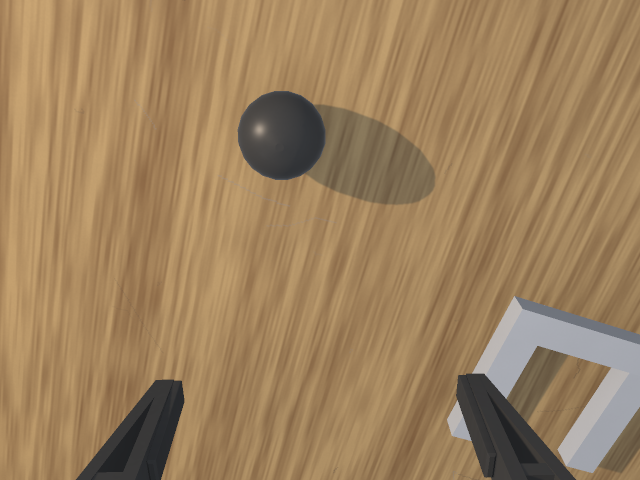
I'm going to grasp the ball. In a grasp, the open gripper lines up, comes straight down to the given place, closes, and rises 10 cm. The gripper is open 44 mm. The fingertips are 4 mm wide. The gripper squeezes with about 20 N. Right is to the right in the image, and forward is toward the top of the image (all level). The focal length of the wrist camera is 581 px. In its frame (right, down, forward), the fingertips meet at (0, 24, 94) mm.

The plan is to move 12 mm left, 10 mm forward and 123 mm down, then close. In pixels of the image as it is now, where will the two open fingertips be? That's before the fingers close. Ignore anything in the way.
(217, 138) and (344, 136)

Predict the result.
It's held firmly, and lifts cleanly.

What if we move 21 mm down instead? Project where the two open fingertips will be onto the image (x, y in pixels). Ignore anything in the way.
(205, 320) and (432, 315)

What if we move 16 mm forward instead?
(173, 303) and (467, 297)

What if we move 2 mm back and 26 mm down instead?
(210, 314) and (427, 309)

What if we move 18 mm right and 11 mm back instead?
(295, 439) and (555, 434)

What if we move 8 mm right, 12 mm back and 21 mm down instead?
(251, 371) and (469, 367)

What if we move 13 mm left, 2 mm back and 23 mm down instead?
(140, 322) and (362, 317)

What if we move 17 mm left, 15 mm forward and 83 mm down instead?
(176, 155) and (333, 152)
